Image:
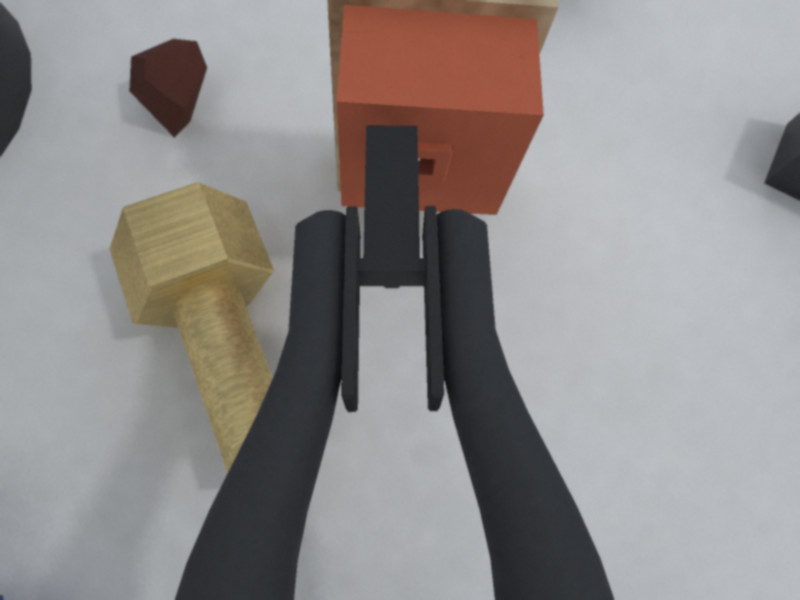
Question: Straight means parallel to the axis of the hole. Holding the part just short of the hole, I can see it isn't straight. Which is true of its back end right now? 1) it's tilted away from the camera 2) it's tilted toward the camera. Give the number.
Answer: 2
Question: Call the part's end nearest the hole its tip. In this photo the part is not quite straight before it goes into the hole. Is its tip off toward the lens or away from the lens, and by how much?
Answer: Away from the lens, 2.5°
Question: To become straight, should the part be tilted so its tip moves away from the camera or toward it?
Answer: It should be tilted so its tip moves toward the camera.
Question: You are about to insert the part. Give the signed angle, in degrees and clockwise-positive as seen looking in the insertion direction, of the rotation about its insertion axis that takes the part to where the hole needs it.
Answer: +3.5°
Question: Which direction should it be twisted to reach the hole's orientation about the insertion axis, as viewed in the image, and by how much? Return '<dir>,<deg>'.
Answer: clockwise,3.5
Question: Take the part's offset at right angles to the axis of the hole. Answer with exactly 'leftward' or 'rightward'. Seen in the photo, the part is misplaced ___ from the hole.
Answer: leftward
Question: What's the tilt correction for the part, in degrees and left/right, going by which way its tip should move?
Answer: 1.8° right
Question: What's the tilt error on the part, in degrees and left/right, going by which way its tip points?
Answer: 1.8° left
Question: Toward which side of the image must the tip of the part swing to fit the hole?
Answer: Right
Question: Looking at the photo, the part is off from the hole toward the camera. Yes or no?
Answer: Yes
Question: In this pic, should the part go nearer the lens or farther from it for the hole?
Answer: Farther
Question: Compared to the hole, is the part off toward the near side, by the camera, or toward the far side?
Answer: Toward the near side, 13.0 mm.
